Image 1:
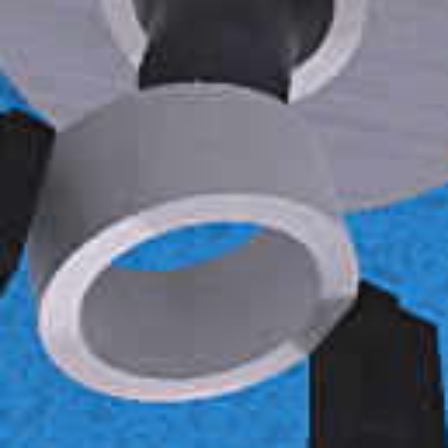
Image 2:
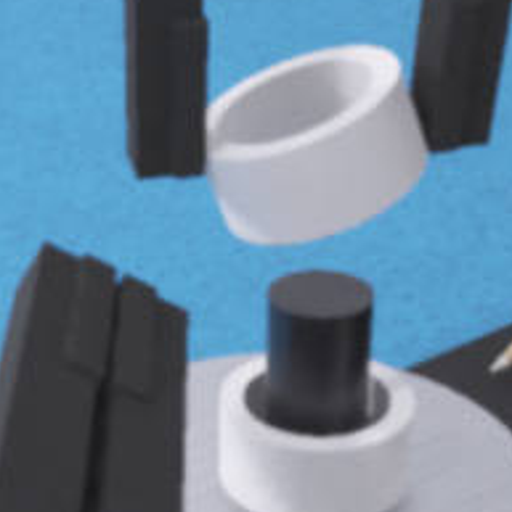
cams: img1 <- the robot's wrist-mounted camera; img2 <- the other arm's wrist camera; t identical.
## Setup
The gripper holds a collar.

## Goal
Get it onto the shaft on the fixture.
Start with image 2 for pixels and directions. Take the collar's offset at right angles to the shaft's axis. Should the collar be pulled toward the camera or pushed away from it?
pulled
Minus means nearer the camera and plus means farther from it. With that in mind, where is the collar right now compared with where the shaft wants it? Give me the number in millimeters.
+3.3 mm
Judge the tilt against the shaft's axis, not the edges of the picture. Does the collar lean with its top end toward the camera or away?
toward
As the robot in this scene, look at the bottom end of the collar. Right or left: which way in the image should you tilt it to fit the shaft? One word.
left
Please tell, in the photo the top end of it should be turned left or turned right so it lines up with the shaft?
right
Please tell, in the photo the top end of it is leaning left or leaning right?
left
